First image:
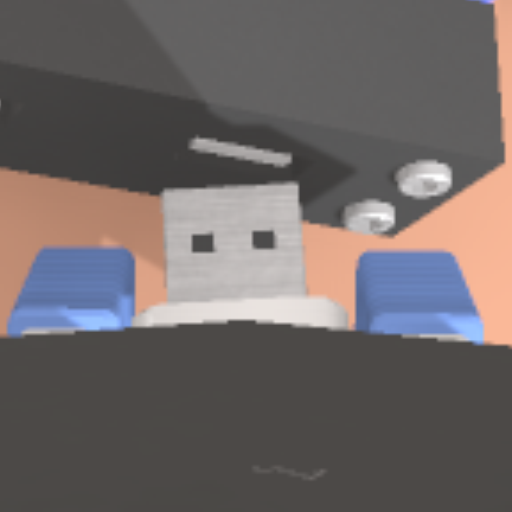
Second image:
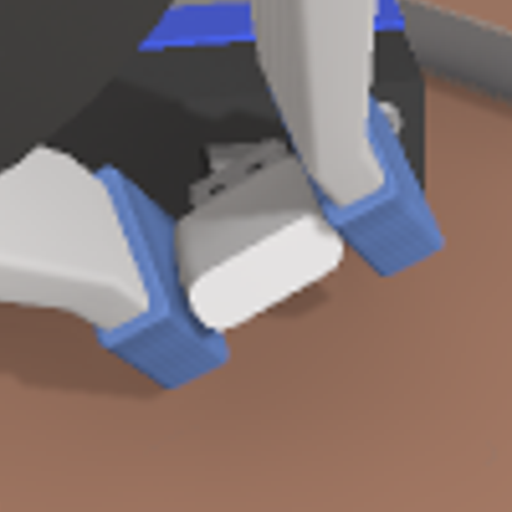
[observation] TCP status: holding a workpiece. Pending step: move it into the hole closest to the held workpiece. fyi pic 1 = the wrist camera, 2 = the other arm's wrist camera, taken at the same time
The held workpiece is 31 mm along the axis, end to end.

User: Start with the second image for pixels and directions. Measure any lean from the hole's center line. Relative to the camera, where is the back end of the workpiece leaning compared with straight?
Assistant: Toward the camera
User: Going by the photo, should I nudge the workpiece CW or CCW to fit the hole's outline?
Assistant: Nudge it 26° CW.
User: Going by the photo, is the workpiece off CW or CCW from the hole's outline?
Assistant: It's off 26° CCW.
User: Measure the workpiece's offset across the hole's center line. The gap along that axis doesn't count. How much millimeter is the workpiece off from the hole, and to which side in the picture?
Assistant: 2 mm to the left
